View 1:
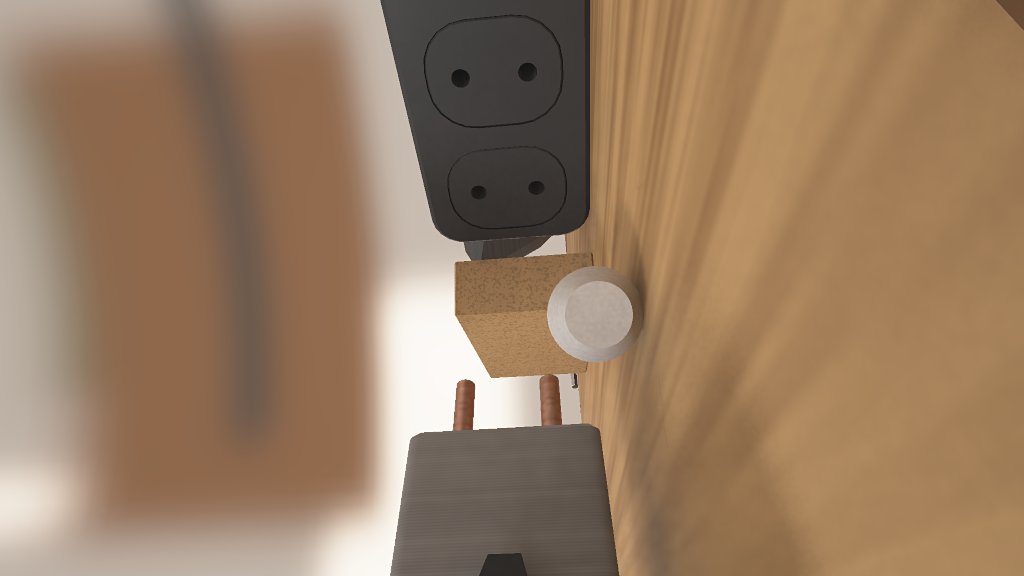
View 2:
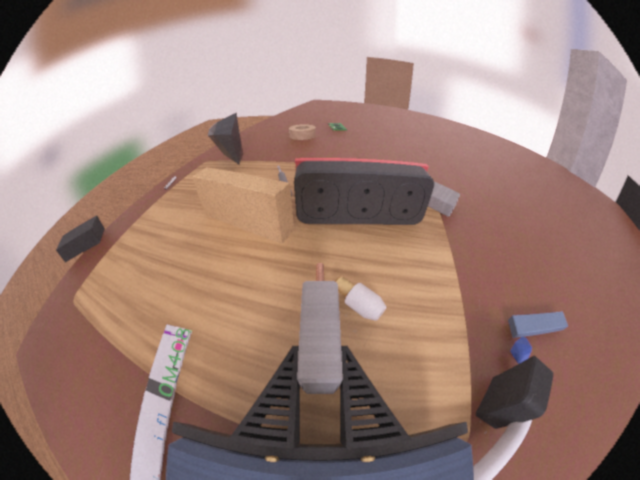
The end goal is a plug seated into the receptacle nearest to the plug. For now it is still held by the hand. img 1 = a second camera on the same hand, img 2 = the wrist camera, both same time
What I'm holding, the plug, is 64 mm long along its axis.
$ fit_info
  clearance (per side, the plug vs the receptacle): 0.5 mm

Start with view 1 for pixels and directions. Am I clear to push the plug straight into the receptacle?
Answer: Yes. It's lined up and straight, so slide it straight in.
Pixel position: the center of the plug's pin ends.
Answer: (507, 381)
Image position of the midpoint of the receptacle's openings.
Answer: (507, 190)
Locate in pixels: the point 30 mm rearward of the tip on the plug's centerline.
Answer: (506, 508)
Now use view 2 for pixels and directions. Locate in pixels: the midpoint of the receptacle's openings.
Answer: (320, 200)
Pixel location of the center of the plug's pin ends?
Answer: (320, 275)
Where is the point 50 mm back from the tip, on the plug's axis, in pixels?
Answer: (320, 360)
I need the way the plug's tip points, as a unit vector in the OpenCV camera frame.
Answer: [0.00, -0.69, 0.73]
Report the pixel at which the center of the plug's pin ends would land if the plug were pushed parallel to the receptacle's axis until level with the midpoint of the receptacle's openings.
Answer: (320, 200)
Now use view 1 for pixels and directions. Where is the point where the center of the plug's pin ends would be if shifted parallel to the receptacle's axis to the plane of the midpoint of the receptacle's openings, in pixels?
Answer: (508, 190)
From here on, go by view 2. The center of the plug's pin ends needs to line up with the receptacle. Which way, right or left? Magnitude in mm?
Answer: 0 mm
